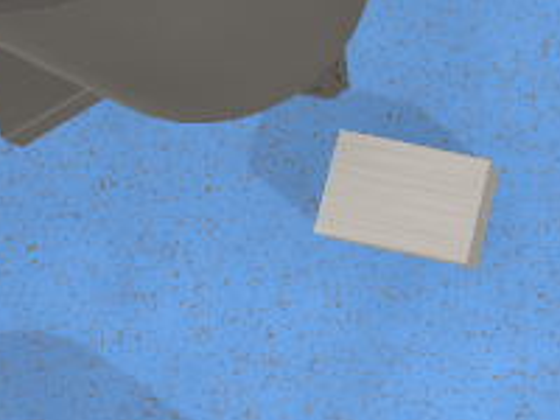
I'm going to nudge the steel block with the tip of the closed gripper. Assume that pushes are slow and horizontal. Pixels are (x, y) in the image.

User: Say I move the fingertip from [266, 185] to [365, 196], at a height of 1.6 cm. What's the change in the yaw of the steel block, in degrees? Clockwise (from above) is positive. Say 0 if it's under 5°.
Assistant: 0
